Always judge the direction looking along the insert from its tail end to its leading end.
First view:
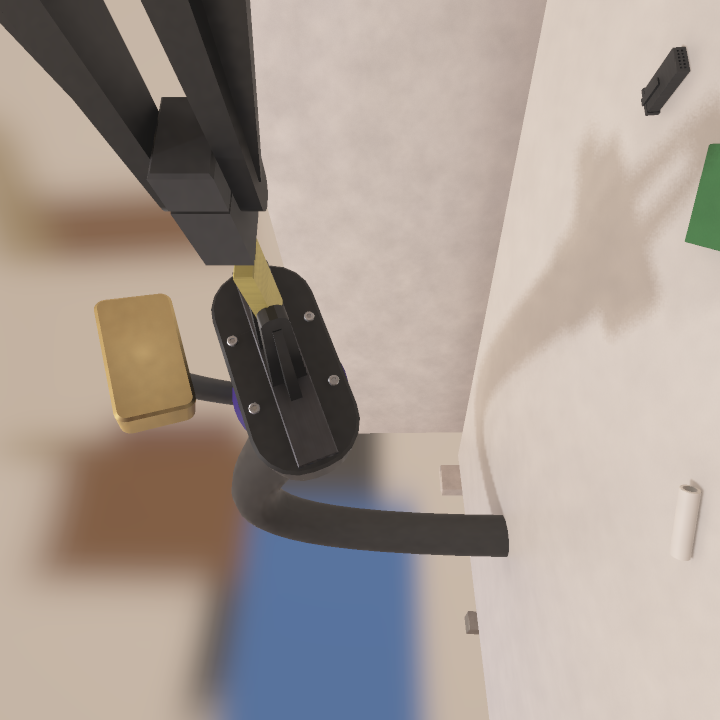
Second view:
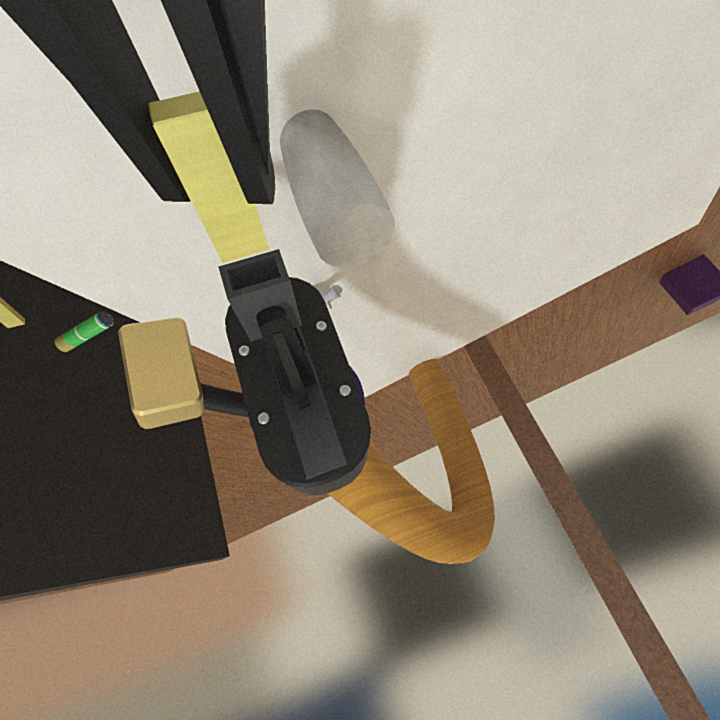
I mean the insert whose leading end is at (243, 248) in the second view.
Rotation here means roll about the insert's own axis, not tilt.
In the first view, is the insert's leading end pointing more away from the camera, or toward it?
Toward
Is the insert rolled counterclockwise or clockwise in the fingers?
Counterclockwise
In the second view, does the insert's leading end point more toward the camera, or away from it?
Away
